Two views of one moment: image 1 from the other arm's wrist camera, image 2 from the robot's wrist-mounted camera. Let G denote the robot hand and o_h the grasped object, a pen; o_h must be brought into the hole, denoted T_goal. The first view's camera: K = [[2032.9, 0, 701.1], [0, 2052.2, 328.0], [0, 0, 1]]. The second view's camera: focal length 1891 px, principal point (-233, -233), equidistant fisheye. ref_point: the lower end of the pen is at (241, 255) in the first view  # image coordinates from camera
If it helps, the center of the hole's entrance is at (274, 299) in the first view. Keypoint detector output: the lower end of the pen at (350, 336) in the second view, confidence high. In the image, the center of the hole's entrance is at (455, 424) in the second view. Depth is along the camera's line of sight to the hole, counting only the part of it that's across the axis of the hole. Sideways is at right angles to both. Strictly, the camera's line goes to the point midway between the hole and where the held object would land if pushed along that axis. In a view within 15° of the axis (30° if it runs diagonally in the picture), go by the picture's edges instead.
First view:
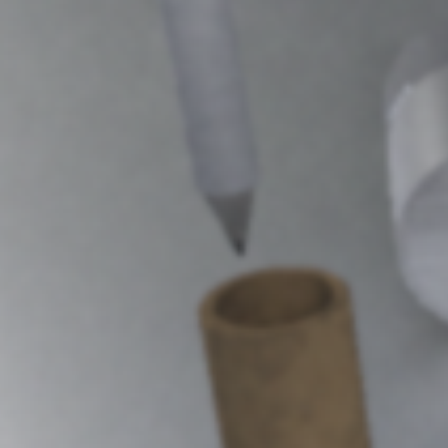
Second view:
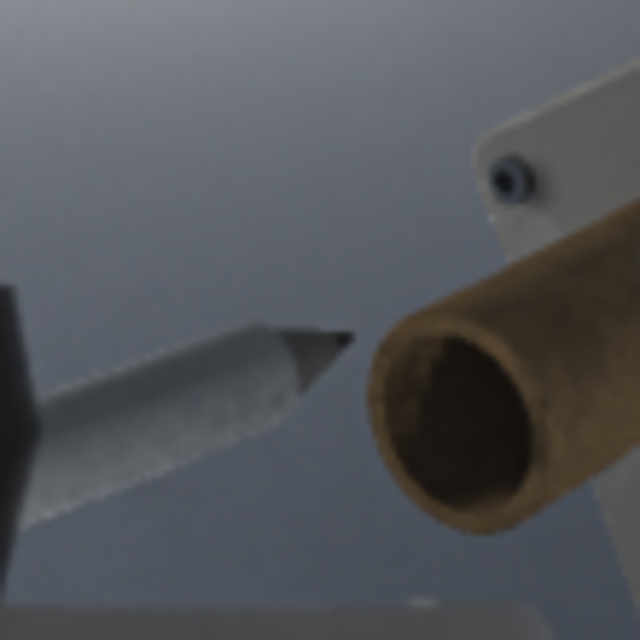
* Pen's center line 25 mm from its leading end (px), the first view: (206, 66)
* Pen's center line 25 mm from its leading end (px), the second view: (105, 433)
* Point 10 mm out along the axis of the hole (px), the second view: (371, 471)
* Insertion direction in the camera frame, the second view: [0.84, -0.11, 0.52]
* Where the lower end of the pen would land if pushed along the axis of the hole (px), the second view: (363, 330)
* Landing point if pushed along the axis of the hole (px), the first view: (242, 265)
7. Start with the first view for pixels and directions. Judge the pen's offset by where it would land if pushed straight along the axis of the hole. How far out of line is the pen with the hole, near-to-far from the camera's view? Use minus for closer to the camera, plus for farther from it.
+10.6 mm
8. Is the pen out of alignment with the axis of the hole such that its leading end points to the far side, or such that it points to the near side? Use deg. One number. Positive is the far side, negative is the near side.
-2.2
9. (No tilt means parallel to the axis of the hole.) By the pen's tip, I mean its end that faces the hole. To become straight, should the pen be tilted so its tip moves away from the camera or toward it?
It should be tilted so its tip moves away from the camera.
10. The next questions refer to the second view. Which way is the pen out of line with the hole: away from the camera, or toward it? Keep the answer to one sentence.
It is out of line away from the camera.
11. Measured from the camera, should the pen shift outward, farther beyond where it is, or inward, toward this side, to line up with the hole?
Inward
